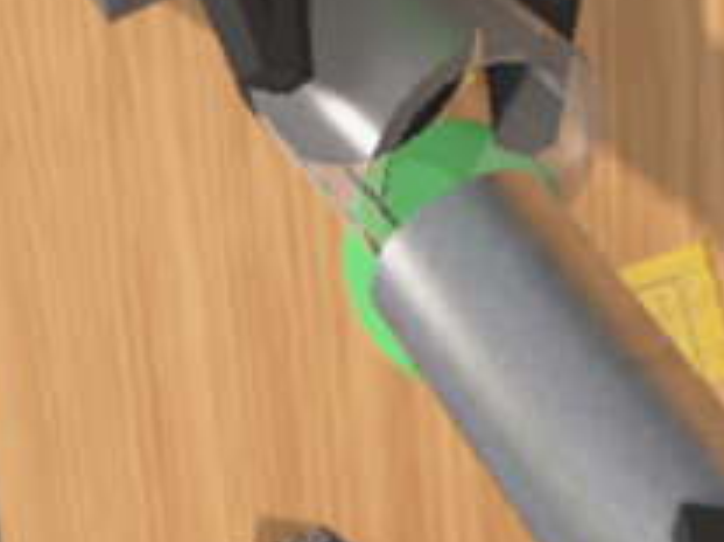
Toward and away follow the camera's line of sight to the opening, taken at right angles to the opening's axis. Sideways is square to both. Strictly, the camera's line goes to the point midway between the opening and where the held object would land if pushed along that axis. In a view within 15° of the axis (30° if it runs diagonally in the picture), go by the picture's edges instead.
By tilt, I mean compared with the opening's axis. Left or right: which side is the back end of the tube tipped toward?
Left
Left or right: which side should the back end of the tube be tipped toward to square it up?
Right
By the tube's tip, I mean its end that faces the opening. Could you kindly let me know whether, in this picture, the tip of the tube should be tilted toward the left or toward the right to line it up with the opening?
The tip should be tilted toward the left.
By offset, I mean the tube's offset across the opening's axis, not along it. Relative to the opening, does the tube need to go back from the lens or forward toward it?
Back from the lens, 9 mm.
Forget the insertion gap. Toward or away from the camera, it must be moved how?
Away from the camera
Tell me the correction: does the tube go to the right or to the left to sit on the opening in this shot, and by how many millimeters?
To the right, 8 millimeters
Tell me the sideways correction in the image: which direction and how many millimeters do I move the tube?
Right, 8 mm
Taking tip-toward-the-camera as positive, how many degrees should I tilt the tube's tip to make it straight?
-8 degrees
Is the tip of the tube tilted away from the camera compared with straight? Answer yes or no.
no
